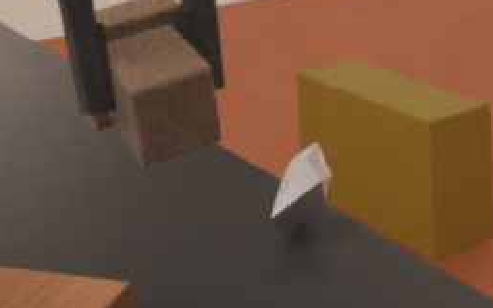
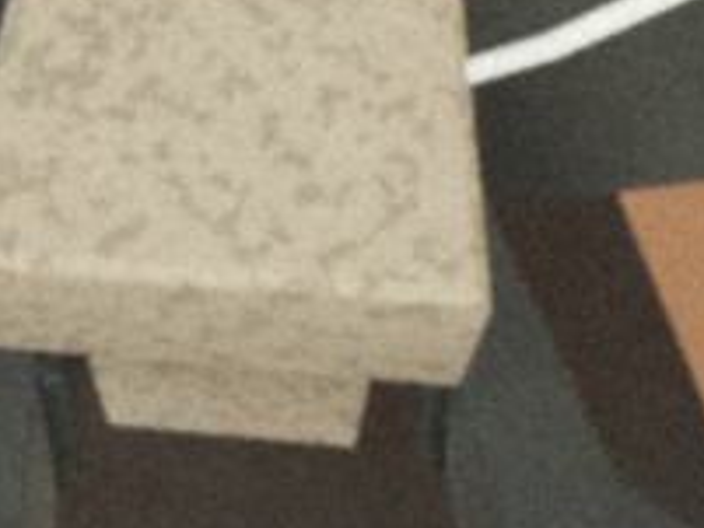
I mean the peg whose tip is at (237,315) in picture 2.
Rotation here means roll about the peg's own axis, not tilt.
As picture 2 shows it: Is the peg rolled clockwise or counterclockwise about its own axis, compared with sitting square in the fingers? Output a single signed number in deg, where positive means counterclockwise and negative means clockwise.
-7.6

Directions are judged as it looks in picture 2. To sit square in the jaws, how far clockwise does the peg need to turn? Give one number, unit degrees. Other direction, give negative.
-7.6

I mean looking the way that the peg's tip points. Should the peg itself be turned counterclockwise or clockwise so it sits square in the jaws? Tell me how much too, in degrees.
Counterclockwise, 7.6°

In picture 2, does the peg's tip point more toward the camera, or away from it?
Away

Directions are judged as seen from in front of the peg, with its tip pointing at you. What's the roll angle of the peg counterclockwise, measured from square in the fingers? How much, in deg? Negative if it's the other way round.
7.6
